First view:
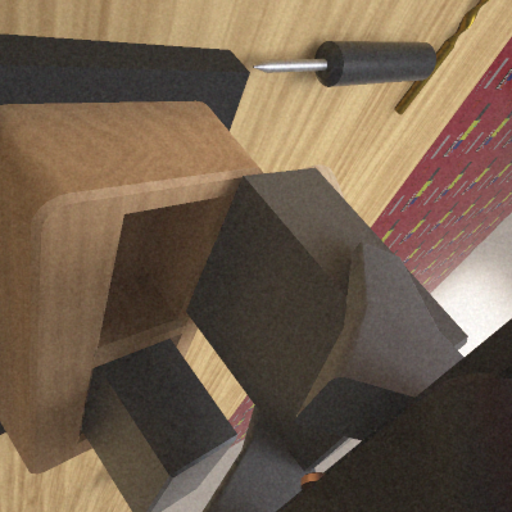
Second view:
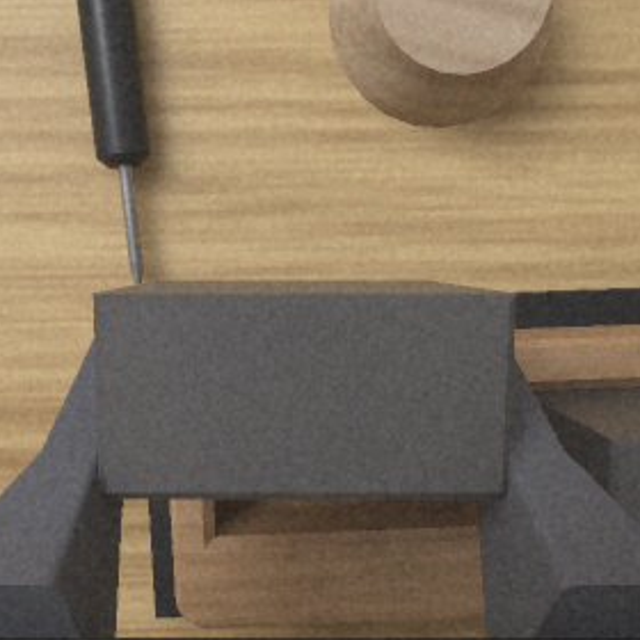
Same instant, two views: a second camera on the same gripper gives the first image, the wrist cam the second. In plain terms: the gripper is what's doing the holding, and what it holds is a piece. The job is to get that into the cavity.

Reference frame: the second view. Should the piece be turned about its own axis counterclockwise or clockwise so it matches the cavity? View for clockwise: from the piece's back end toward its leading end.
Counterclockwise

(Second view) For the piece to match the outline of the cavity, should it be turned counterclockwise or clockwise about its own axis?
Counterclockwise
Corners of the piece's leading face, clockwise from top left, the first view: [242, 176], [308, 168], [245, 287], [187, 305]
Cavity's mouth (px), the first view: [161, 283]

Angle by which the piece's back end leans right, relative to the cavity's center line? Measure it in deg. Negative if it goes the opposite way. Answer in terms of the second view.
-1
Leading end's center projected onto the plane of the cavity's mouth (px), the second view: [293, 346]
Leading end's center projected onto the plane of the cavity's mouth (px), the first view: [243, 240]
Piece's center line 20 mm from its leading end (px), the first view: [290, 298]

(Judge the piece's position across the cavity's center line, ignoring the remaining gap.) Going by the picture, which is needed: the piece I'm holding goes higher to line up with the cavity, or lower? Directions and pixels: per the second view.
lower

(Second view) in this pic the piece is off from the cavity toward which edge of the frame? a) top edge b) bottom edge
a
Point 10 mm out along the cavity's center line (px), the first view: [183, 314]
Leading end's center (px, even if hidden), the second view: [293, 346]
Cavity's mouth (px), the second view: [345, 468]
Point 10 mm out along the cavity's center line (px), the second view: [351, 482]
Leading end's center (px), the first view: [244, 241]
